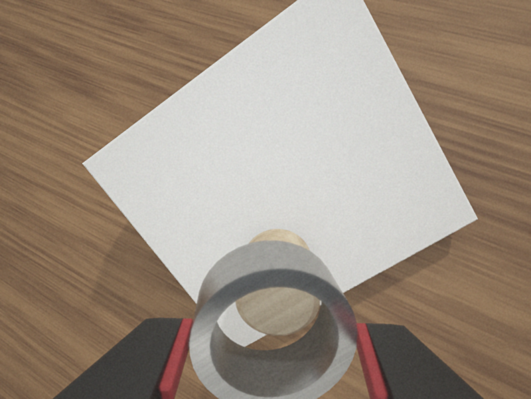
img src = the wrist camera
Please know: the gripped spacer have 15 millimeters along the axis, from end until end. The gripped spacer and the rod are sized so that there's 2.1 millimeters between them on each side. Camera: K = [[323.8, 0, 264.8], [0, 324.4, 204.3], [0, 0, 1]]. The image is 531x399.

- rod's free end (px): [277, 303]
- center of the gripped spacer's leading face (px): [268, 304]
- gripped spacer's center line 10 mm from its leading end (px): [272, 330]
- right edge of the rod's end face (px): [313, 304]
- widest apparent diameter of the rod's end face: 72 px
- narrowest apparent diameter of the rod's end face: 63 px
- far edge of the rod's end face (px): [276, 334]
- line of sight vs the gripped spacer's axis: 33.8°
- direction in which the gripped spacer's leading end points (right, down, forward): [-0.09, -0.28, 0.96]
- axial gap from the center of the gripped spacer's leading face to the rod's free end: 3.4 mm
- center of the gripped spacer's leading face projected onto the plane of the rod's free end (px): [268, 297]
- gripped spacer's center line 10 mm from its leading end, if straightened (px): [267, 330]

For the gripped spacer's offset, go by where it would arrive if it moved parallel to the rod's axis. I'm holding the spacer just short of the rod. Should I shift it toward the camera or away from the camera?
I should shift it away from the camera.

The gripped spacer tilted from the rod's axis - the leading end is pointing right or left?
left

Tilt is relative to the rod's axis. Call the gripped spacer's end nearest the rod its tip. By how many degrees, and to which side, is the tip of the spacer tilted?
7.3° to the left

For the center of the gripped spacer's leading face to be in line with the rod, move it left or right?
right
